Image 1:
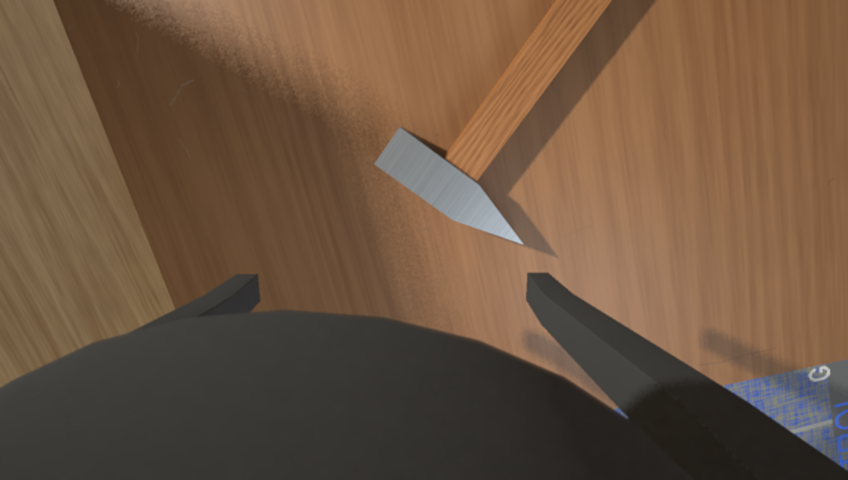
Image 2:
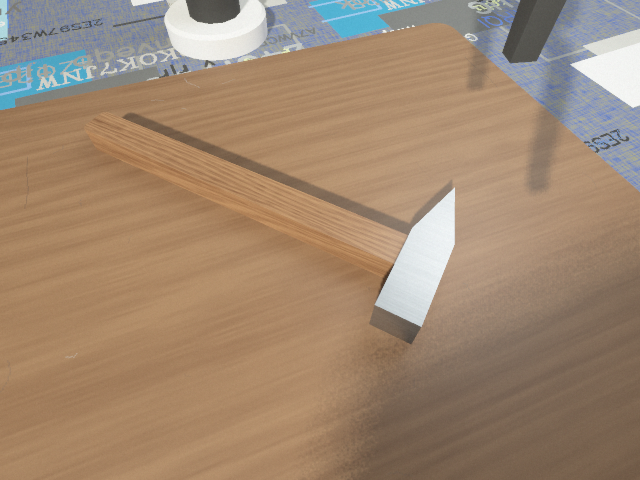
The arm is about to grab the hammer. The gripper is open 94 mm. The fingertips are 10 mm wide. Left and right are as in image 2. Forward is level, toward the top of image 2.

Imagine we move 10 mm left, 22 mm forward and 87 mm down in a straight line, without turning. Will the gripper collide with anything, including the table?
No.
